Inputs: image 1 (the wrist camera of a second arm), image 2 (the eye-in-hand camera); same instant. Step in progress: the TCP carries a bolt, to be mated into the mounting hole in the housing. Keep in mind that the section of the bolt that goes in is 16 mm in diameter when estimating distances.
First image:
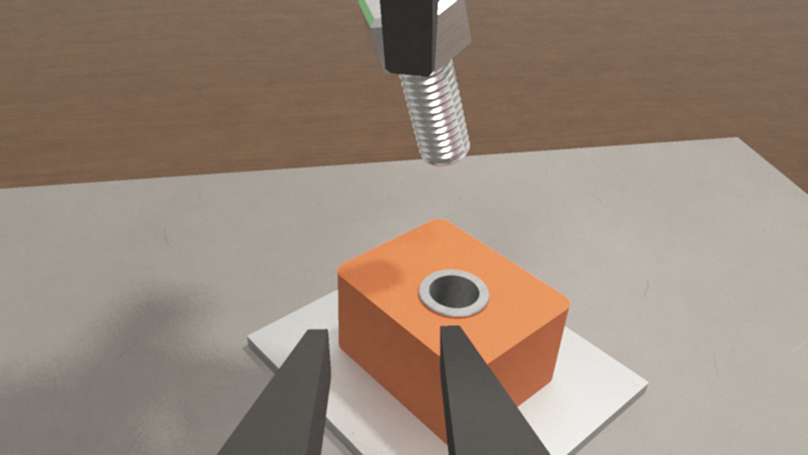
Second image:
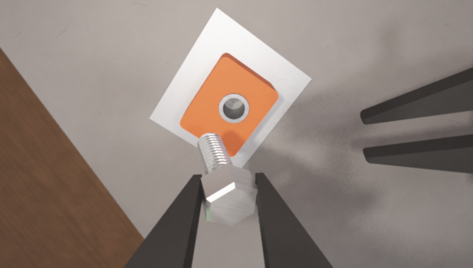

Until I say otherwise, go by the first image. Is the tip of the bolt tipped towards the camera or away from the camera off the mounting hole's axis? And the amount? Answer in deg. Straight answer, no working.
14.1° away
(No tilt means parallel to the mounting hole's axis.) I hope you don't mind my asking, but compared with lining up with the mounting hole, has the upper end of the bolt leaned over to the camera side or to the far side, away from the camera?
Camera side
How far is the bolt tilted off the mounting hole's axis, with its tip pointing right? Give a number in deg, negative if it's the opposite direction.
13.4
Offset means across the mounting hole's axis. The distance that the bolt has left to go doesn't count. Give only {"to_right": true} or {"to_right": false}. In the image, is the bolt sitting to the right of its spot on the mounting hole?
{"to_right": false}
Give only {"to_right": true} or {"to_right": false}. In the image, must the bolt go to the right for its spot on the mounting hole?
{"to_right": true}
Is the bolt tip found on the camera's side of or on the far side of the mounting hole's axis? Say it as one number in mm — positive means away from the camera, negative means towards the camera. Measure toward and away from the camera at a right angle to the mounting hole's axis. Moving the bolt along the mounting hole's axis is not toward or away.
16.6
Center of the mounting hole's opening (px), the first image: [454, 291]
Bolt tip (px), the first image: [445, 150]
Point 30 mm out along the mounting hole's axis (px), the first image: [462, 216]
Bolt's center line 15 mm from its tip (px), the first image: [436, 113]
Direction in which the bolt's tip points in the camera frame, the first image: [0.22, 0.66, 0.72]
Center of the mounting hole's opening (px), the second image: [233, 108]
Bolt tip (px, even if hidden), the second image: [209, 142]
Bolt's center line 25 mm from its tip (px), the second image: [218, 167]
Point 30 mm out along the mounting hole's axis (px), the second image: [234, 121]
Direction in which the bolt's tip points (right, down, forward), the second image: [-0.28, -0.53, 0.80]
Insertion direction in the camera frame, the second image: [-0.02, -0.36, 0.93]
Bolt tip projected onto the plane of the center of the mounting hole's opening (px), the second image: [213, 120]
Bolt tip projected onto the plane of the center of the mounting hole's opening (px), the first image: [435, 258]
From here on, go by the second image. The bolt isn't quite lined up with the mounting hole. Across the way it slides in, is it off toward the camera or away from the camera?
away
